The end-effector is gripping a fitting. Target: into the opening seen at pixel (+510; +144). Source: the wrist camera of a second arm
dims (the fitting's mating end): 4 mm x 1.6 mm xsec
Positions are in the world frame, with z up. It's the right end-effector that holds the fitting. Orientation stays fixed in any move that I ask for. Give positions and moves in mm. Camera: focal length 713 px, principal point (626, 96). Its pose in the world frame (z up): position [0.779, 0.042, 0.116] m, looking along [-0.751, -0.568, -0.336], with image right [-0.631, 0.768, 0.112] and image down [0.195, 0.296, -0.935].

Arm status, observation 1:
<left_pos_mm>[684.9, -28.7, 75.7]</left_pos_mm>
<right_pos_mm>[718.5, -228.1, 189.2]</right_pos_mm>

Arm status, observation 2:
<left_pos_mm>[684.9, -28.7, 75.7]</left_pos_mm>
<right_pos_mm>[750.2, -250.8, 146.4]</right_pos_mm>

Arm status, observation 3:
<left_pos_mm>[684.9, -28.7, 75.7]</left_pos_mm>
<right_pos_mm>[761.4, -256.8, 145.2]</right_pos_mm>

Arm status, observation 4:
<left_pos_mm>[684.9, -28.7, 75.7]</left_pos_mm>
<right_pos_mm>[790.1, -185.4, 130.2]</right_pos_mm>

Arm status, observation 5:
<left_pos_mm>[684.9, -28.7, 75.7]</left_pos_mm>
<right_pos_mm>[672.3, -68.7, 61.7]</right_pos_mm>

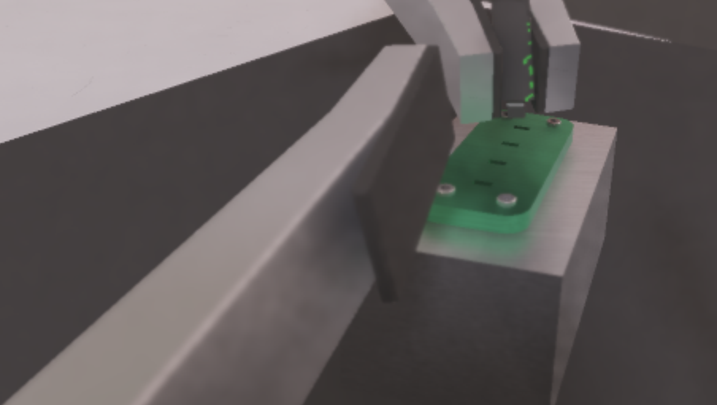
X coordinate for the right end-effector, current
672.3
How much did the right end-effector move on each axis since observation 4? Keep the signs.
[-117.8, 116.7, -68.5]
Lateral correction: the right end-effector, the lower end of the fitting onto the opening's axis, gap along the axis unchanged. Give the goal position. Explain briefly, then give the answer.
Now at [672.3, -68.7, 61.7]
Move by [-3.9, -5.8, 0.0]
x: 672.3 - 3.9 = 668.4
y: -68.7 - 5.8 = -74.5
z: 61.7 + 0.0 = 61.7
Final answer: [668.4, -74.5, 61.7]
